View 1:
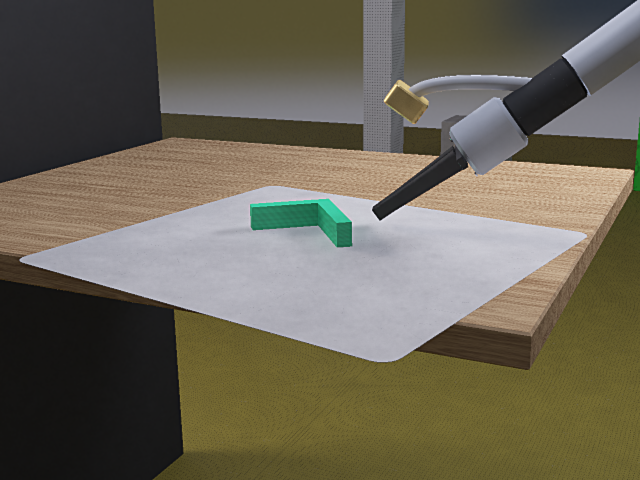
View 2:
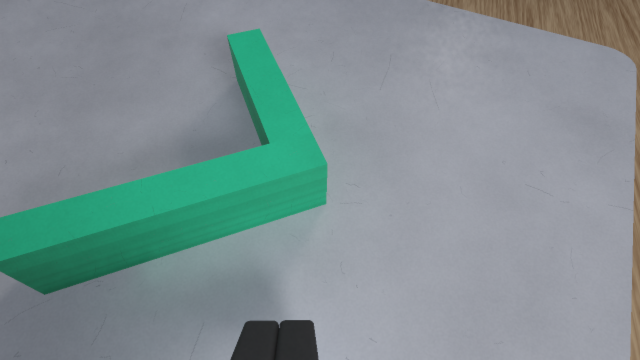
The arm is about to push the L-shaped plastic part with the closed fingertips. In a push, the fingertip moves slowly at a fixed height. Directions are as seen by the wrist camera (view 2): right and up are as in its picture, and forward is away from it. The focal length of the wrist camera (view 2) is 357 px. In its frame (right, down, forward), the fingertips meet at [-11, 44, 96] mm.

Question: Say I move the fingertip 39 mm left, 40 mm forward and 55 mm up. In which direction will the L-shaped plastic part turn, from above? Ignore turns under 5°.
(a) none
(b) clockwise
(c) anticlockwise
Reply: b

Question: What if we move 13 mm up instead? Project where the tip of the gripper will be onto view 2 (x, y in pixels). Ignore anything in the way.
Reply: [280, 294]

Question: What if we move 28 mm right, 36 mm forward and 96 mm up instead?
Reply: [366, 40]

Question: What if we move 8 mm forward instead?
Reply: [283, 329]
